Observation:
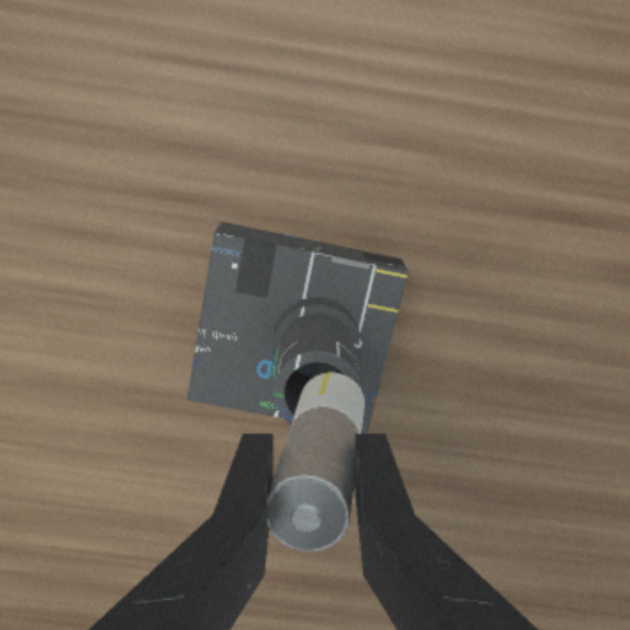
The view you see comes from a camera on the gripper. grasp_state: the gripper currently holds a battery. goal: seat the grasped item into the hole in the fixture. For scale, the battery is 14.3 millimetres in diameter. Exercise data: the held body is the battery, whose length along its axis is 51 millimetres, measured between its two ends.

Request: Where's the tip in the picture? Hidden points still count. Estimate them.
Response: (332, 402)
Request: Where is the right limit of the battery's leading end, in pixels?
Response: (364, 402)
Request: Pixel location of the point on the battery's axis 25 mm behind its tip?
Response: (321, 450)
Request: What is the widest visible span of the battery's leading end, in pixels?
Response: 64
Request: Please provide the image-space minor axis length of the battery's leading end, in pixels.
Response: 59
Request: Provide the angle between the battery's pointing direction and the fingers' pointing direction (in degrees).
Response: 6.1
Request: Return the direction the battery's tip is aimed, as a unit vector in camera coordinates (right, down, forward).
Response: [0.11, -0.34, 0.93]
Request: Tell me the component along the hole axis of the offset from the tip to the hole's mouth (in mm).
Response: 3.5
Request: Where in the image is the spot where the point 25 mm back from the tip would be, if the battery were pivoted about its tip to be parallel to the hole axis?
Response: (335, 450)
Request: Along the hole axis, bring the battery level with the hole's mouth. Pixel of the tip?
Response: (332, 396)
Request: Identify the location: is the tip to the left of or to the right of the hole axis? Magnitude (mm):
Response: 3.4 mm right
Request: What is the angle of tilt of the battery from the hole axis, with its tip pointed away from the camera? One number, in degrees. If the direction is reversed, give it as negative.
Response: -0.1
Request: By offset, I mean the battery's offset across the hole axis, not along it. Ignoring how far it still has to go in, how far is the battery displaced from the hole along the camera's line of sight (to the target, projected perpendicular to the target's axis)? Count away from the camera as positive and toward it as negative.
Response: +0.9 mm
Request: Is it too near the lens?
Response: No
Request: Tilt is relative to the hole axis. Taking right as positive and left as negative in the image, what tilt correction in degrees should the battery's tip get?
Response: -6.1°
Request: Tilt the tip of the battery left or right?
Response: Left
